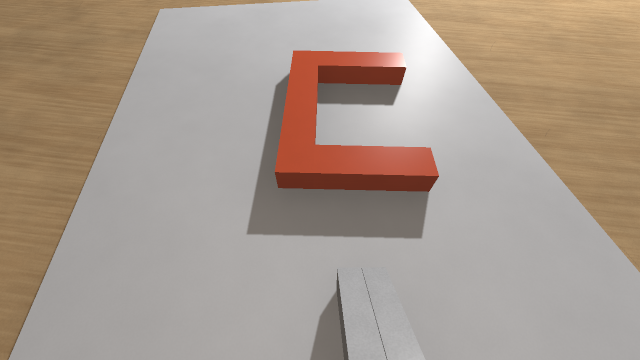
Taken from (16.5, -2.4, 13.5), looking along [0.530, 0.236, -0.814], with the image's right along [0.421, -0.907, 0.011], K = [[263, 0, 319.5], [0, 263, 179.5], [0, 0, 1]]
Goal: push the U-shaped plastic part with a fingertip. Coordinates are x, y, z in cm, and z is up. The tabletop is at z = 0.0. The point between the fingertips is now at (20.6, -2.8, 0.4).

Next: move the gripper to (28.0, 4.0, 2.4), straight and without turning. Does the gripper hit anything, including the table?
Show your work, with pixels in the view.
Path of the gripper's tip: (360, 277) to (302, 113)
Height above the table: 0.4 cm to 2.4 cm
After 5.6 cm, a finger hits the U-shaped plastic part at (342, 173).
Answer: Yes
